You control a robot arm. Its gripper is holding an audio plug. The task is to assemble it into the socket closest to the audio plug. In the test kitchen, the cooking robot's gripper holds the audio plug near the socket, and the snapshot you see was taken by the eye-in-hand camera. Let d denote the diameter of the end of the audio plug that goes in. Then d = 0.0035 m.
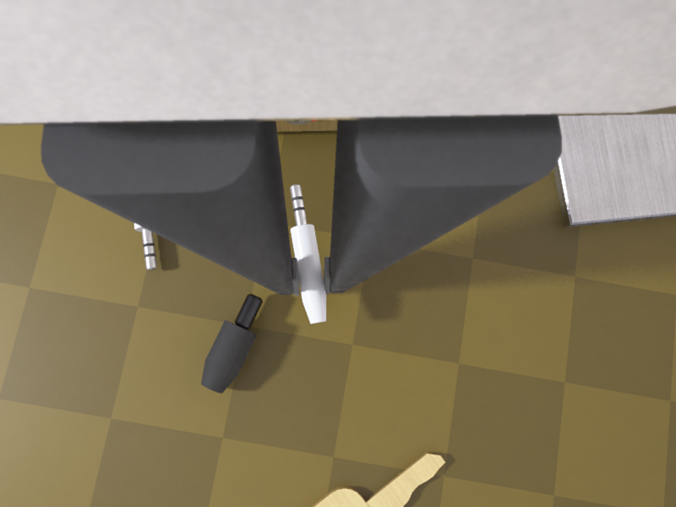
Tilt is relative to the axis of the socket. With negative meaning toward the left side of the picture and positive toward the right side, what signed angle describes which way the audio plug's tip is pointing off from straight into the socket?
-8.0°
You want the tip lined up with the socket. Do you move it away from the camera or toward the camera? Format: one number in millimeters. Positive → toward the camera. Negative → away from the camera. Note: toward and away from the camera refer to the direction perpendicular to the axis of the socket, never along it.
+1.8
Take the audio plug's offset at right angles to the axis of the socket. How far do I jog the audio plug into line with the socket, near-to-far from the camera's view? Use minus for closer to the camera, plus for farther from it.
-1.8 mm
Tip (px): (295, 185)
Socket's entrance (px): (298, 118)
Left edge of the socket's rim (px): (292, 119)
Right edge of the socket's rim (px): (305, 118)
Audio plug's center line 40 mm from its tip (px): (316, 309)
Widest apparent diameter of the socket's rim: 13 px
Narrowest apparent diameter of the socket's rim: 5 px
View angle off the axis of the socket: 66.8°
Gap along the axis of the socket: 21.7 mm
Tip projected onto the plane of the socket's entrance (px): (293, 121)
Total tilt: 8.0°
